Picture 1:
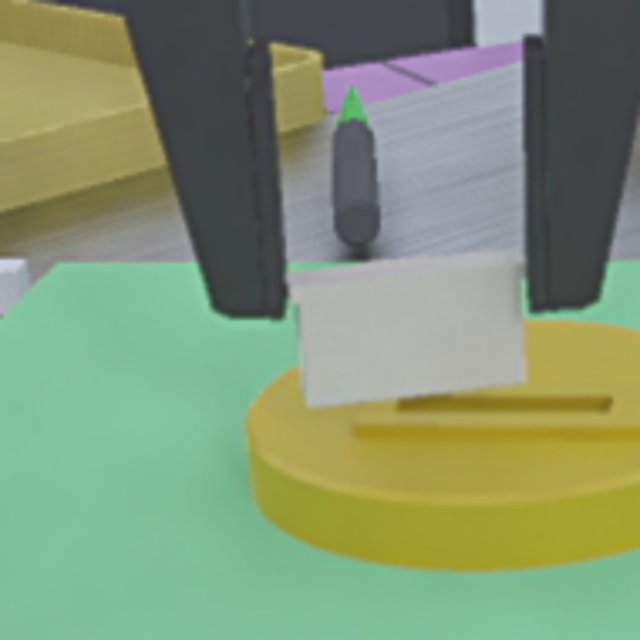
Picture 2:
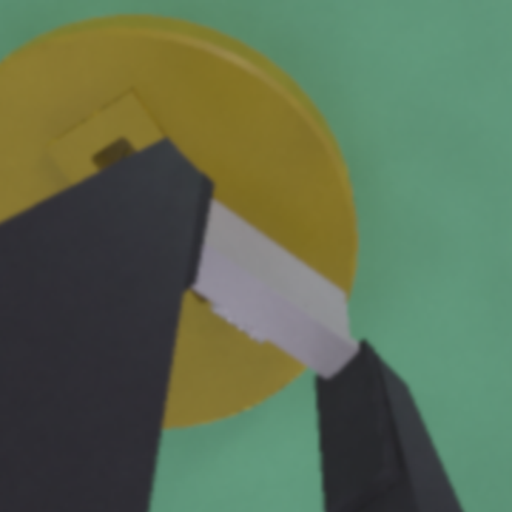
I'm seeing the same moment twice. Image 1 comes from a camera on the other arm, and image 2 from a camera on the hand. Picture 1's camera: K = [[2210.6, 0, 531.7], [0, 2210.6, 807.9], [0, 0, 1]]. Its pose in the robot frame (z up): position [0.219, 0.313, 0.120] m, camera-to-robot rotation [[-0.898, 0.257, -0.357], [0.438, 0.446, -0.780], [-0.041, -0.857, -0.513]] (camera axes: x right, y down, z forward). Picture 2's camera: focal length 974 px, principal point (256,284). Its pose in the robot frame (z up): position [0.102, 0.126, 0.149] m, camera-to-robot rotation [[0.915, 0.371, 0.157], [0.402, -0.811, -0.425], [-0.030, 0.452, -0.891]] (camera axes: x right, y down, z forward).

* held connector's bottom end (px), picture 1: (414,389)
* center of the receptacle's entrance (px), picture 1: (503,403)
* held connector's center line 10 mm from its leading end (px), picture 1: (408,309)
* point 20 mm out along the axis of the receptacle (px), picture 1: (495,249)
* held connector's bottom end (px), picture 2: (259,254)
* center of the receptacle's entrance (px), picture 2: (164,223)
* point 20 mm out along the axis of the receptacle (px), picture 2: (146,286)
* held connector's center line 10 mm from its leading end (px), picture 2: (257,286)
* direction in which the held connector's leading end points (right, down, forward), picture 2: [0.03, -0.45, 0.89]
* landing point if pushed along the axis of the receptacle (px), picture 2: (260,237)
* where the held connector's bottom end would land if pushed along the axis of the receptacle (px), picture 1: (417,434)
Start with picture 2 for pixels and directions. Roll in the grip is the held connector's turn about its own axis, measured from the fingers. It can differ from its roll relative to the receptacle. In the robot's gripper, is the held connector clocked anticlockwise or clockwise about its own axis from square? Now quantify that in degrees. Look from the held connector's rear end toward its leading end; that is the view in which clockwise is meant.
10° anticlockwise
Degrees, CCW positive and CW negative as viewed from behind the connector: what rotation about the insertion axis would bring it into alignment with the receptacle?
-20°
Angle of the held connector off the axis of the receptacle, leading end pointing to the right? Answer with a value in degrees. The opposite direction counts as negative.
0
